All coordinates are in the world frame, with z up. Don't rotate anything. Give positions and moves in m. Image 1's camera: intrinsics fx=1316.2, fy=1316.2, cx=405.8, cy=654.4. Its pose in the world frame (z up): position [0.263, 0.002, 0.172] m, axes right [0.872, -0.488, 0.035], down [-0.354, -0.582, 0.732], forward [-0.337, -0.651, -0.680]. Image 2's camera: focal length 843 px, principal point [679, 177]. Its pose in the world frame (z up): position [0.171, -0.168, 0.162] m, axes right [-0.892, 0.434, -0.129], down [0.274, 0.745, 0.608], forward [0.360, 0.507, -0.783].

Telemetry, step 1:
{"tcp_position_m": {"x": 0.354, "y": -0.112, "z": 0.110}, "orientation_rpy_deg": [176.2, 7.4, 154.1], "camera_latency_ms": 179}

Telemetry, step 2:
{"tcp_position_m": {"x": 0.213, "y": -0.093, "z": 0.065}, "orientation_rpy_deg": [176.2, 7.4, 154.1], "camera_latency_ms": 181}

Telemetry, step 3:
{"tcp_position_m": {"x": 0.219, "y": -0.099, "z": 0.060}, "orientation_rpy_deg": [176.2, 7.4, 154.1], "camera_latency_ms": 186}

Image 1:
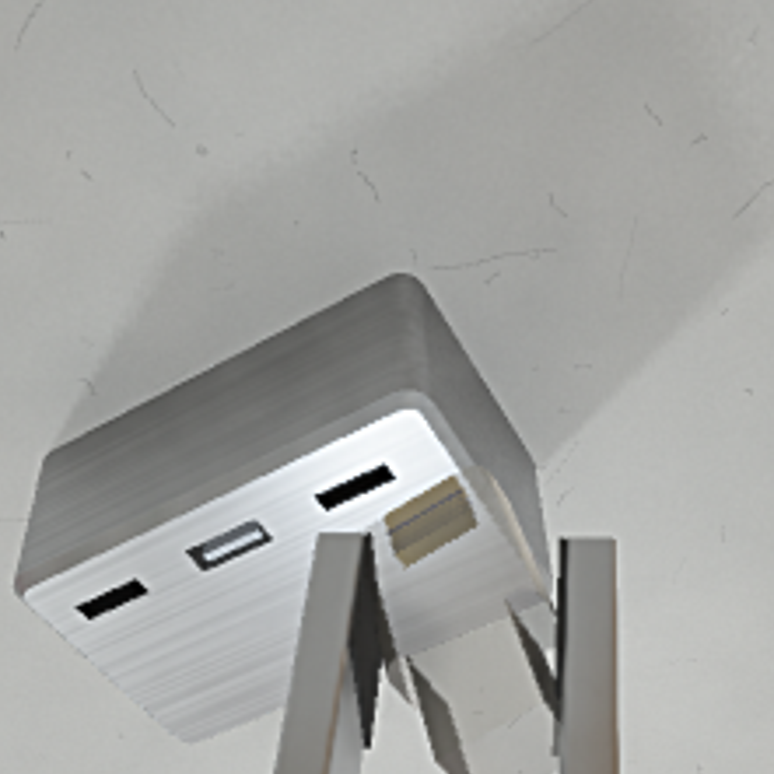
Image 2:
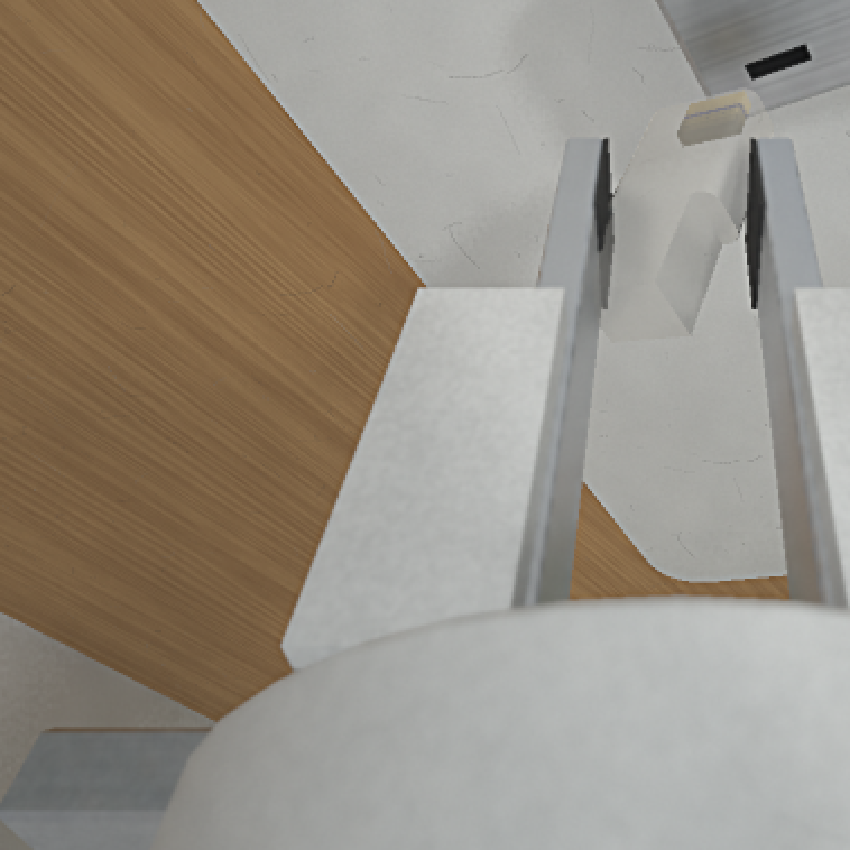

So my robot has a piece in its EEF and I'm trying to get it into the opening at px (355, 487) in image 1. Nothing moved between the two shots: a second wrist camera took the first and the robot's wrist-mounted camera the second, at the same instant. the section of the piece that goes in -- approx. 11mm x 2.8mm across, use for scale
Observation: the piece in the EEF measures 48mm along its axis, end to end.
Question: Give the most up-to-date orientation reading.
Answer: [176.2, 7.4, 154.1]
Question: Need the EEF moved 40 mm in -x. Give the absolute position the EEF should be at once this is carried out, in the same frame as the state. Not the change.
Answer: {"x": 0.179, "y": -0.099, "z": 0.060}
